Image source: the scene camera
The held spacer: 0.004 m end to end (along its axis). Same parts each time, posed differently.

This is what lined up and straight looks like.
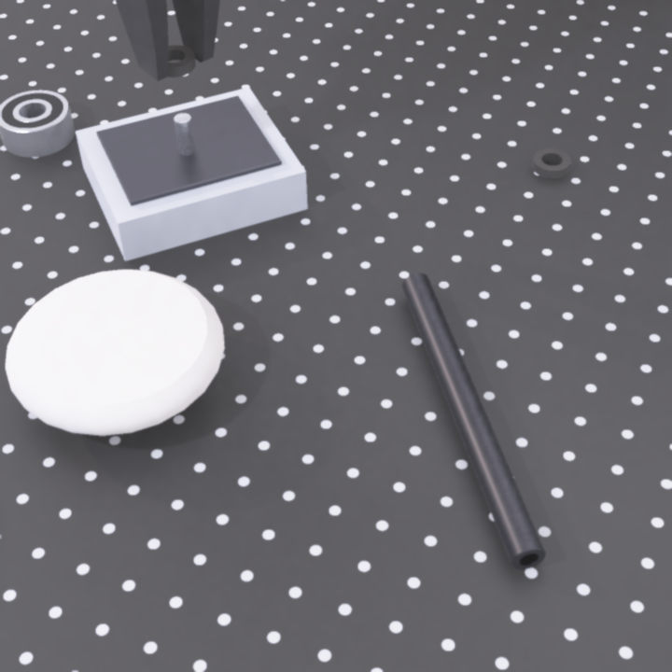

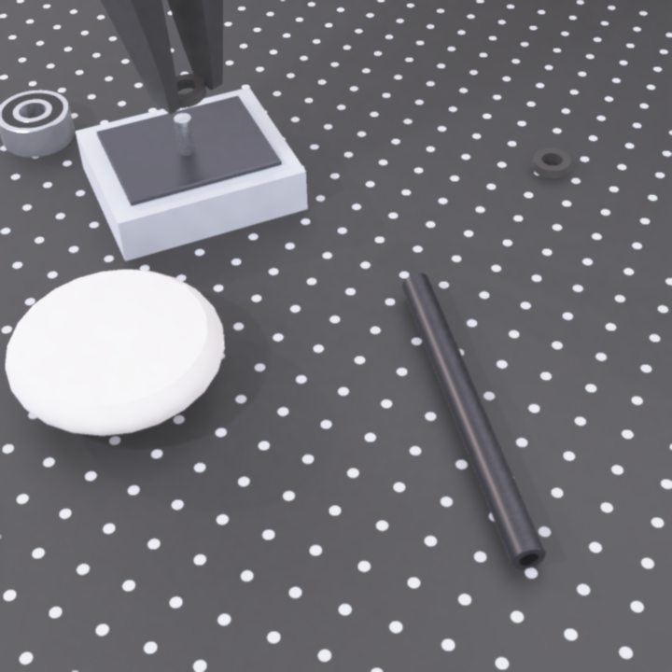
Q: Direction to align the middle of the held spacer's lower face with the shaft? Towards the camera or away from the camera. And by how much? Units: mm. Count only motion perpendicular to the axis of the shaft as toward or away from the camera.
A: 1.0 mm towards

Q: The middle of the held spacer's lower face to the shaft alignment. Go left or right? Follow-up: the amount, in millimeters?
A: 2.6 mm left

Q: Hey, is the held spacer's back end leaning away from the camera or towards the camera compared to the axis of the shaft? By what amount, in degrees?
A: 4 degrees towards

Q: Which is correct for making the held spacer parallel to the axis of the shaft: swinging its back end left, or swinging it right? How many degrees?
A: 6 degrees right
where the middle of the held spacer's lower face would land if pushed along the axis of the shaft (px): (189, 115)
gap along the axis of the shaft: 8.6 mm

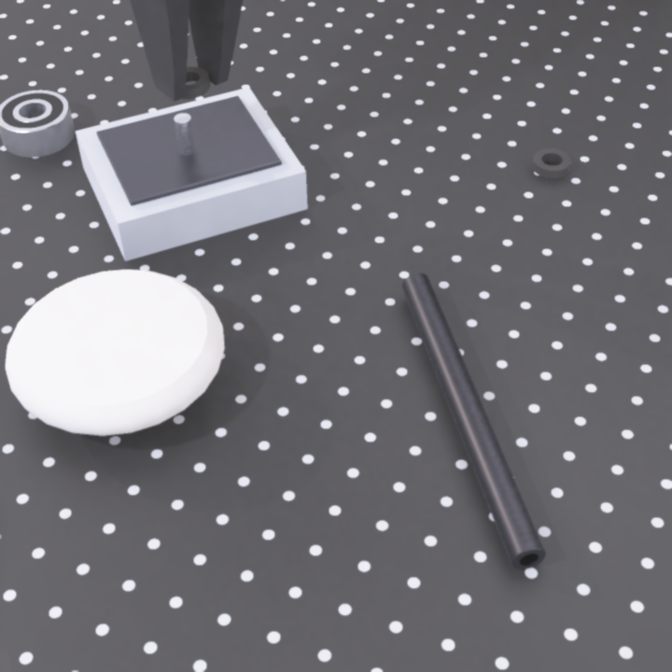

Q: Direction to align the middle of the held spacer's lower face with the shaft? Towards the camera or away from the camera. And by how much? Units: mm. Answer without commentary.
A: 2.5 mm towards

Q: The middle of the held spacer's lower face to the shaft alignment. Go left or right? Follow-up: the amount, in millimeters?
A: 4.3 mm left

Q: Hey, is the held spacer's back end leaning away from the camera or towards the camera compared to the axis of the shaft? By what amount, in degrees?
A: 1 degree towards

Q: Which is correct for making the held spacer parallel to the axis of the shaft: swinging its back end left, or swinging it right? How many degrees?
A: 4 degrees right
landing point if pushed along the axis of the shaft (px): (193, 112)
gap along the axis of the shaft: 10.6 mm

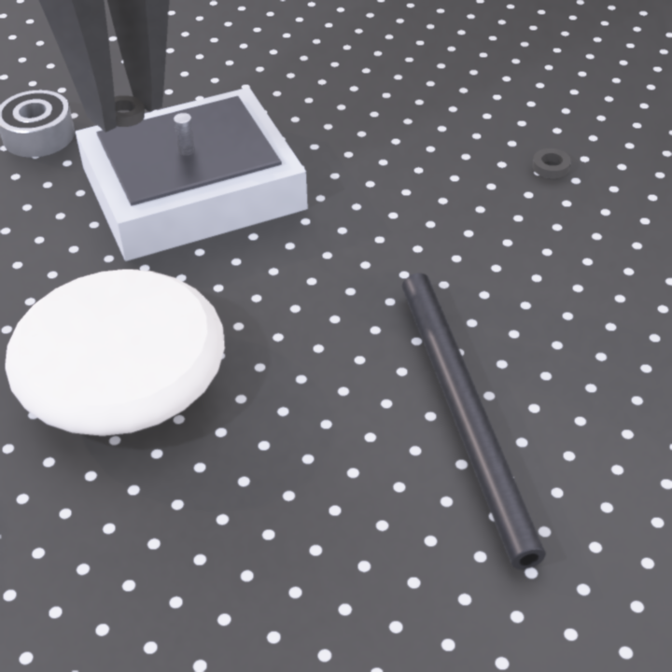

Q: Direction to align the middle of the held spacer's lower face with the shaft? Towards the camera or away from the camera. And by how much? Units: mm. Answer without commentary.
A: 10.8 mm away

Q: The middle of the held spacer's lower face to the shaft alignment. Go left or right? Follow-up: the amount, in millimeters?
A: 20.2 mm right

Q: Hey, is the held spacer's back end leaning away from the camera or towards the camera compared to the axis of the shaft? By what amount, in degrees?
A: 3 degrees away

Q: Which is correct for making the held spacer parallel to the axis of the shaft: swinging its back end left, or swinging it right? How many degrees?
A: 6 degrees left
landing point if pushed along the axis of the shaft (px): (128, 142)
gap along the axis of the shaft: 11.2 mm

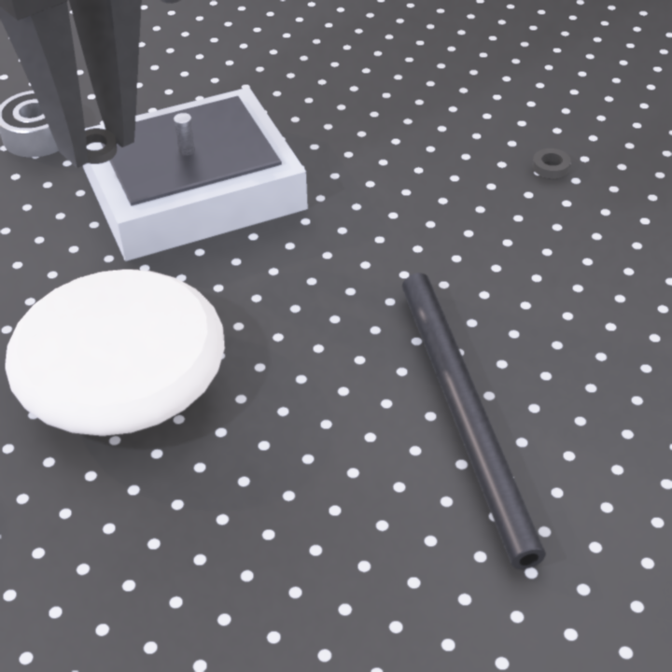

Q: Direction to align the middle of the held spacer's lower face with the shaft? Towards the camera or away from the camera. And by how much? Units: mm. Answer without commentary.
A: 14.1 mm away

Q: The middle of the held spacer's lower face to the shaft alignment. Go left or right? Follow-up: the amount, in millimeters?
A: 31.8 mm right

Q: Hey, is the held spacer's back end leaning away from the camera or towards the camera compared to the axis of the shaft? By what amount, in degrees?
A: 7 degrees towards

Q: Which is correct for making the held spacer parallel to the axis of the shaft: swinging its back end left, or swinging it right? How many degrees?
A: 3 degrees left
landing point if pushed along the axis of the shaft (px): (97, 153)
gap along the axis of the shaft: 1.4 mm

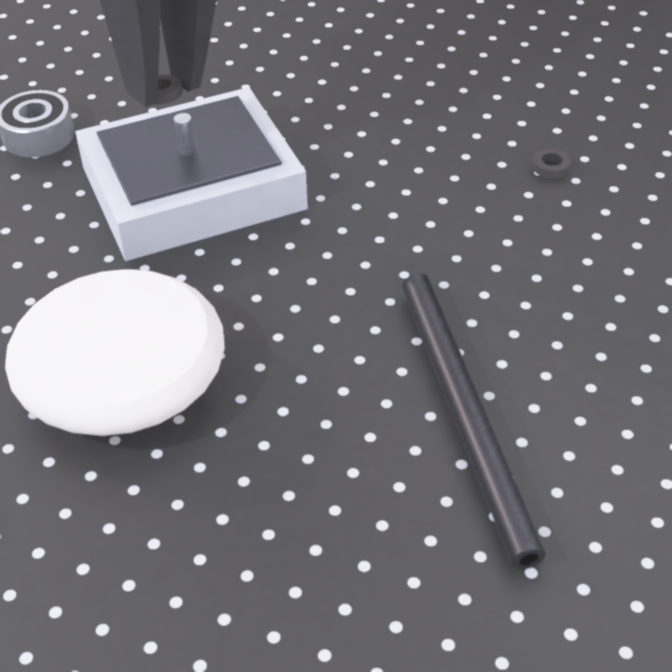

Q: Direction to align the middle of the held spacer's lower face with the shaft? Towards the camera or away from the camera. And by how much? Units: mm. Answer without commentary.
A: 2.9 mm away

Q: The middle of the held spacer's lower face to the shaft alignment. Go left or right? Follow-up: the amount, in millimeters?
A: 5.7 mm right

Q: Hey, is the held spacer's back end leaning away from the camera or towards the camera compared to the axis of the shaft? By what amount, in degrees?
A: 6 degrees away

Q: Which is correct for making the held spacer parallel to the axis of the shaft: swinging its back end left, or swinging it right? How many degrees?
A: 3 degrees right
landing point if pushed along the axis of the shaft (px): (167, 124)
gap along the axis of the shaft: 12.7 mm

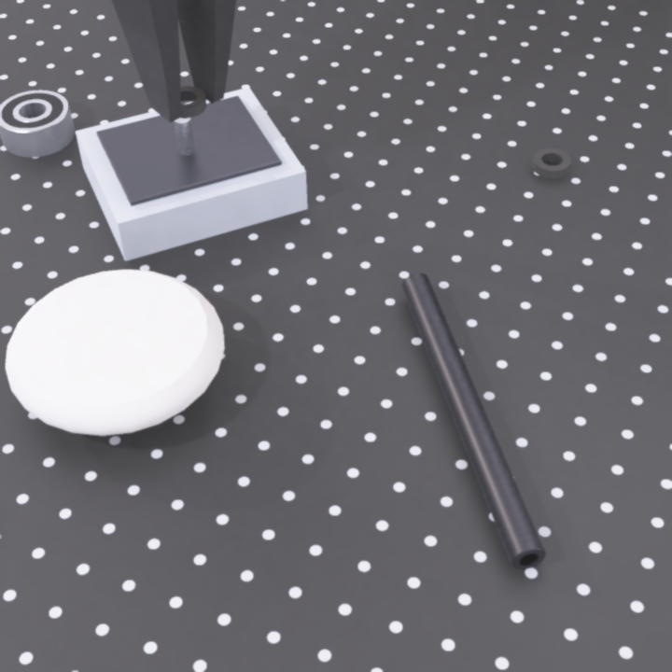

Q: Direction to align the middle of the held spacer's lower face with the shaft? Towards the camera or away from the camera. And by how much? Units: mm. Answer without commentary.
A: 4.5 mm away

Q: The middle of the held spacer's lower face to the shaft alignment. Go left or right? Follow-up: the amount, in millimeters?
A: 2.0 mm left

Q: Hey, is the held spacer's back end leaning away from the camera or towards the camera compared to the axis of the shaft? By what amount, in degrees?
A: 0 degrees

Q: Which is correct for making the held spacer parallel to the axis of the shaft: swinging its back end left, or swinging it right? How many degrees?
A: 0 degrees
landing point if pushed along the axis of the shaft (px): (188, 124)
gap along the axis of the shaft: 7.4 mm
